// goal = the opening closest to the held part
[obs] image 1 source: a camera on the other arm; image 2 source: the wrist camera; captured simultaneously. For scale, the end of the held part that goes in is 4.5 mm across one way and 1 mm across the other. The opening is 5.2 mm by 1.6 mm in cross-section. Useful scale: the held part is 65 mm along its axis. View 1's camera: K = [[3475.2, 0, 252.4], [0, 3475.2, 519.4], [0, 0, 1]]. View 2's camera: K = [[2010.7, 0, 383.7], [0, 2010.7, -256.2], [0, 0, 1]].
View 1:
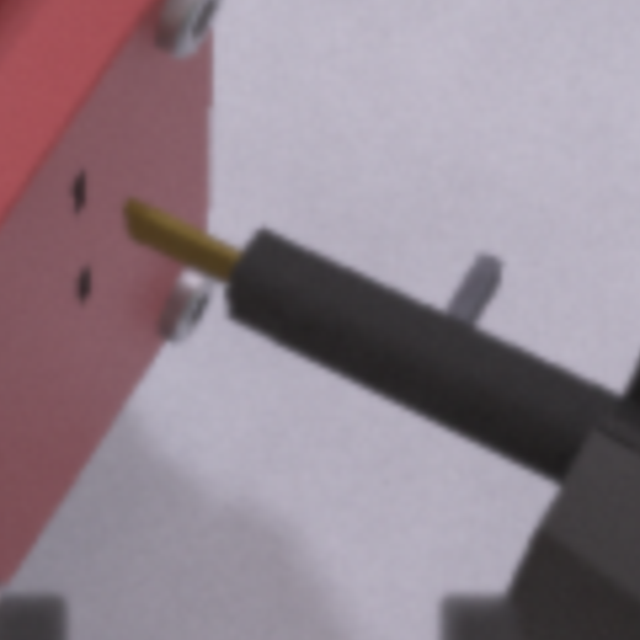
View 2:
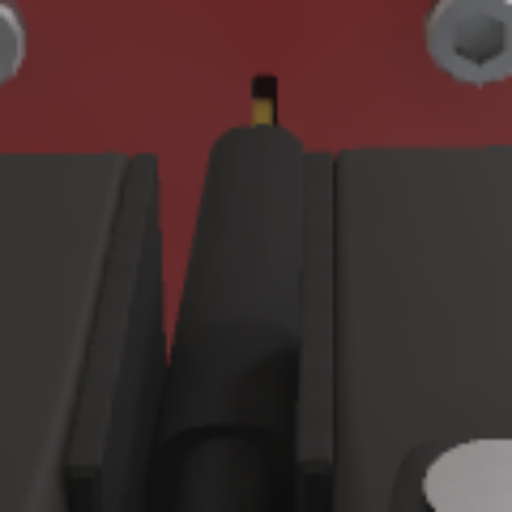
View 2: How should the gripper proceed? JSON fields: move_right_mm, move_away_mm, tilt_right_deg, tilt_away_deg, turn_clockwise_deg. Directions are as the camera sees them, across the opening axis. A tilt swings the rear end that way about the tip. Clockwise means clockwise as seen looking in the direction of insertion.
{"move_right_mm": 0.0, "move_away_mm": 0.2, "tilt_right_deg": 0, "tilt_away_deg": 4, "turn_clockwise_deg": 0}

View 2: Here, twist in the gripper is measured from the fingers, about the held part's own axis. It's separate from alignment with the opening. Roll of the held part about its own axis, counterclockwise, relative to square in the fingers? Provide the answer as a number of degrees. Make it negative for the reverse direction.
0.0
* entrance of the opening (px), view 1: (79, 192)
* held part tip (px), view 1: (128, 216)
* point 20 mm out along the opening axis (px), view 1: (330, 325)
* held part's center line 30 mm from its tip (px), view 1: (512, 403)
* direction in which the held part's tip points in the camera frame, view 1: [-0.87, -0.44, 0.24]
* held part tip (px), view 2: (263, 134)
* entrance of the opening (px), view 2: (265, 113)
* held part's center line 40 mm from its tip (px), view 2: (234, 440)
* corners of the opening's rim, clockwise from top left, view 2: (252, 75), (277, 75), (278, 150), (254, 151)
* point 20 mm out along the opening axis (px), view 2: (253, 254)
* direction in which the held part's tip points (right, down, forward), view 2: [-0.03, -0.13, 0.99]
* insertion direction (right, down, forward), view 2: [-0.03, -0.20, 0.98]
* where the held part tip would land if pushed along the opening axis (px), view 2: (265, 109)
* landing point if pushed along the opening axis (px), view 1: (79, 190)

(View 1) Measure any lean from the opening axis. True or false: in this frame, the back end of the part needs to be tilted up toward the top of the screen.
False
